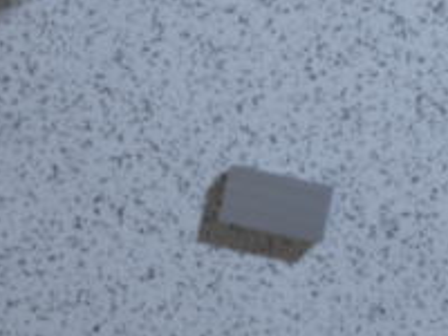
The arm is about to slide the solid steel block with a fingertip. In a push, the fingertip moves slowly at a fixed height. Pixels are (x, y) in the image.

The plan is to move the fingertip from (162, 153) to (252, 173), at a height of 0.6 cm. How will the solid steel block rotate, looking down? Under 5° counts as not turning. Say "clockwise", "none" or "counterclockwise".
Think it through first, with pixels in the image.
In the image, it goes mostly right.
The center of mass is at (276, 202).
The push's line passes above the center of mass.
Pushing right, above the center of mass, turns it clockwise.
Answer: clockwise
